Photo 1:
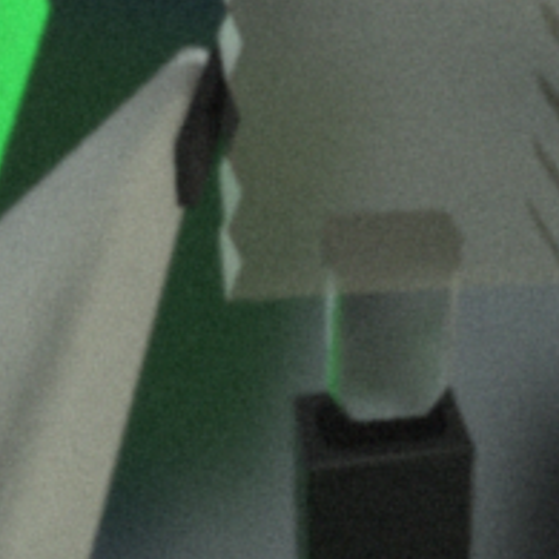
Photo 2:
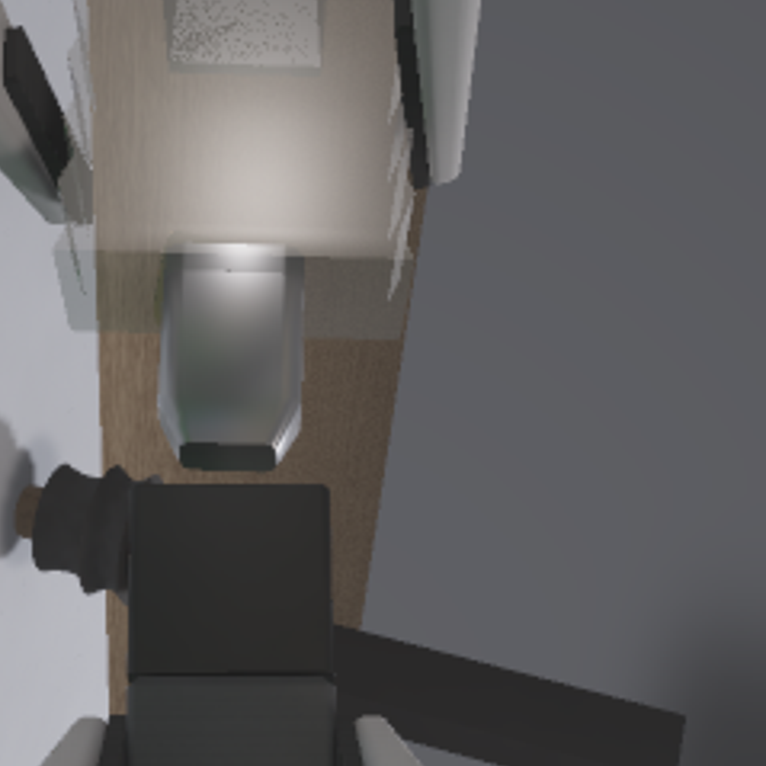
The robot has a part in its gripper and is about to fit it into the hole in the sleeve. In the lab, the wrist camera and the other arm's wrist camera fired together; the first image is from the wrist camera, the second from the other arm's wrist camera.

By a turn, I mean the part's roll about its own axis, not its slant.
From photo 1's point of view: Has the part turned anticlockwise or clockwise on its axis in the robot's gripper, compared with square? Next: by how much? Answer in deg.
10° anticlockwise

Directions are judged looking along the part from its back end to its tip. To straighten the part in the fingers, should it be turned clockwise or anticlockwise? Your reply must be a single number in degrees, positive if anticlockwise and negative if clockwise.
-10
